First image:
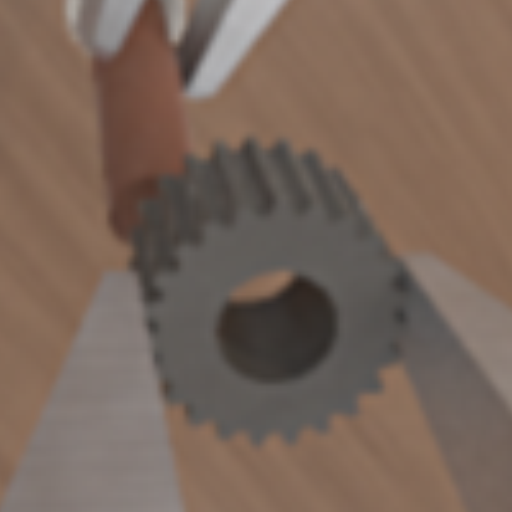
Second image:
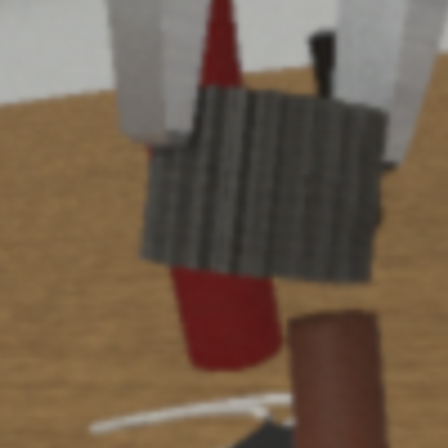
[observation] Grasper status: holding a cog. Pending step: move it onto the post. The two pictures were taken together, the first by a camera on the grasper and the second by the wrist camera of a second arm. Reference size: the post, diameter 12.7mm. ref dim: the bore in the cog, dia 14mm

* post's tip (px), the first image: x=156, y=214
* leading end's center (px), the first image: x=249, y=249
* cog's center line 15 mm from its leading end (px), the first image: x=267, y=300
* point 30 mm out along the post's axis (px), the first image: x=181, y=381
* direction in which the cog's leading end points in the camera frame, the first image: [-0.05, -0.30, 0.95]
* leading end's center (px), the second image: x=254, y=270
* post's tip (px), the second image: x=332, y=318
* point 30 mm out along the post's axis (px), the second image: x=314, y=107
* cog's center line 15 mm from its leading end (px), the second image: x=266, y=158
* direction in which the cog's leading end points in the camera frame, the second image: [-0.10, 0.99, 0.13]
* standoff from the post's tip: 6.3 mm
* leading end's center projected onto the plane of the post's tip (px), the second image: x=257, y=317
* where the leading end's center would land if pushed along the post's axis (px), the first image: x=242, y=218
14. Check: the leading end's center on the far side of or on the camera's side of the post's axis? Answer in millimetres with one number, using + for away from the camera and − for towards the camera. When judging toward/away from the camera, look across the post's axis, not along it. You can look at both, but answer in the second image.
-5.4
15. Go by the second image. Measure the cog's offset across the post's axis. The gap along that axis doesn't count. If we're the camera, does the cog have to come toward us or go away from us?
away from us
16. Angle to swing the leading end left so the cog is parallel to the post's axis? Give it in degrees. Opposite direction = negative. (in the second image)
-11
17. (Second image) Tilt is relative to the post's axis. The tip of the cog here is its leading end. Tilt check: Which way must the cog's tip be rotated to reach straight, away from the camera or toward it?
The tip must be rotated 14° toward the camera.
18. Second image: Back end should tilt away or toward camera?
away
